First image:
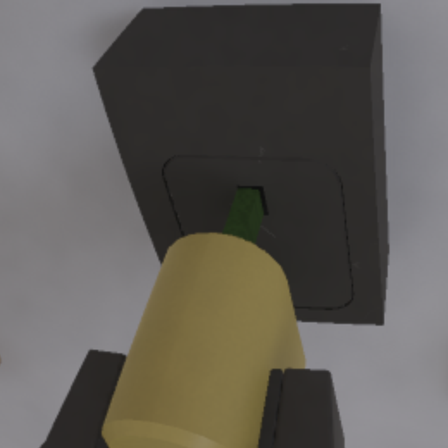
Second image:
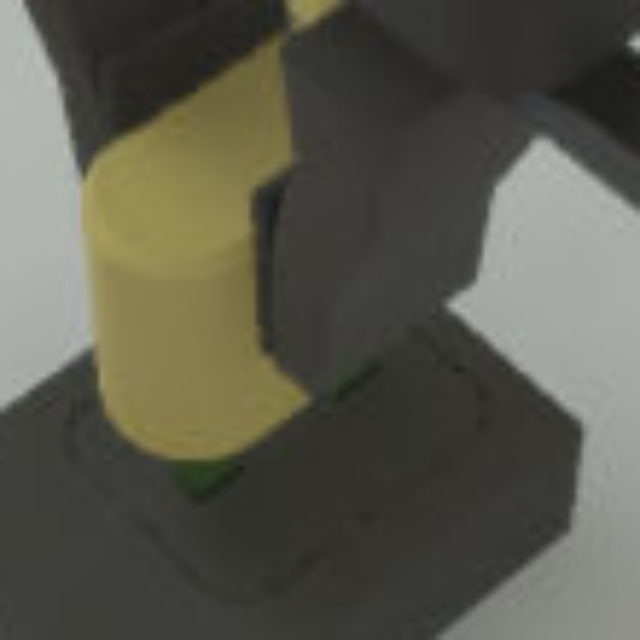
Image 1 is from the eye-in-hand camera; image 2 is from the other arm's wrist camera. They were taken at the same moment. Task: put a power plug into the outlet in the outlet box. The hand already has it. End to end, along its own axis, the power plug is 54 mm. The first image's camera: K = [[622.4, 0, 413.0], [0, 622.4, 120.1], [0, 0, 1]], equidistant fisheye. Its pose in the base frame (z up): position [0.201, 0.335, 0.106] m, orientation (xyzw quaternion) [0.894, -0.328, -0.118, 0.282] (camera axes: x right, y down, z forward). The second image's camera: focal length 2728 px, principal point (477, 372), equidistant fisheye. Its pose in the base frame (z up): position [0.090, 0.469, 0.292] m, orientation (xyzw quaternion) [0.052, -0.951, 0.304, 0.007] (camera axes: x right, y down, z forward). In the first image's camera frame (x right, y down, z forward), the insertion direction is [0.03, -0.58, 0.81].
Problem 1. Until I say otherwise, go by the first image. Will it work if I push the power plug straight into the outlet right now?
Yes. It's lined up and straight, so guide it straight in.
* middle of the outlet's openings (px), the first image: (262, 241)
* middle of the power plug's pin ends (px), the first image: (260, 240)
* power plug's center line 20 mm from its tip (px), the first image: (239, 320)
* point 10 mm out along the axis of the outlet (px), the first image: (251, 279)
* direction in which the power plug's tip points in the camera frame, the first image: [0.02, -0.58, 0.81]
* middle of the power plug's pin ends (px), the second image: (276, 423)
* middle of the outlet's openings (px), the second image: (277, 421)
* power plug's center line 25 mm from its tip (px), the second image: (272, 297)
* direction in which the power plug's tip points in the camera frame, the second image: [-0.04, 0.58, 0.81]
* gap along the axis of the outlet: 0.0002 m
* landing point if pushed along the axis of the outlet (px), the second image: (276, 424)
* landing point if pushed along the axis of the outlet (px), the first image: (261, 239)
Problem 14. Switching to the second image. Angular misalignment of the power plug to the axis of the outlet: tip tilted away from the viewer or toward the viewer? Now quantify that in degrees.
0 degrees
